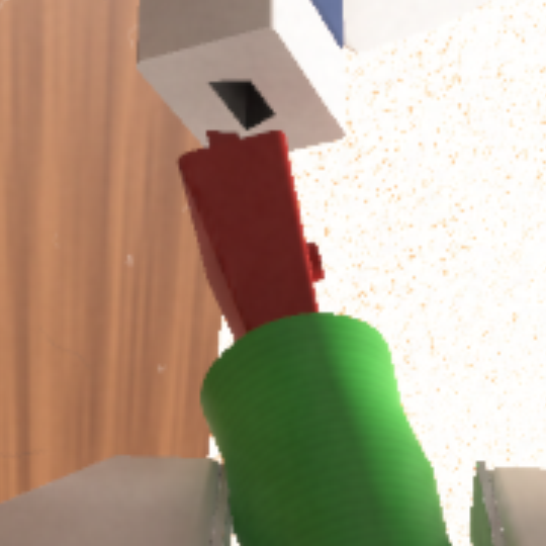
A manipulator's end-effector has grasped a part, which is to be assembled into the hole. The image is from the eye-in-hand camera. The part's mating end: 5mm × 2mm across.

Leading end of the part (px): [226, 154]

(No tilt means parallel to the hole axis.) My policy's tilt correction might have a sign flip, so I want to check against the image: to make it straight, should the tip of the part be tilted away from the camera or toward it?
The tip should be tilted toward the camera.

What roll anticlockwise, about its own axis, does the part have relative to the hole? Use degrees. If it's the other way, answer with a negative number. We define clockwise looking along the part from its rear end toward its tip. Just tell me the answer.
-18

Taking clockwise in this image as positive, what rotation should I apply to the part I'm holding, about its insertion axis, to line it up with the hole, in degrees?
-18°
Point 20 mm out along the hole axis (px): [242, 392]
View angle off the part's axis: 46°

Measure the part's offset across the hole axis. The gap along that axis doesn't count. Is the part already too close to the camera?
No

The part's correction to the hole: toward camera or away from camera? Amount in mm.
Toward camera, 1.1 mm.
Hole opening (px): [245, 102]
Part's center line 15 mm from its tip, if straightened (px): [223, 370]
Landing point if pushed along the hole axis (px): [227, 112]
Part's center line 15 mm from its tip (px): [282, 336]
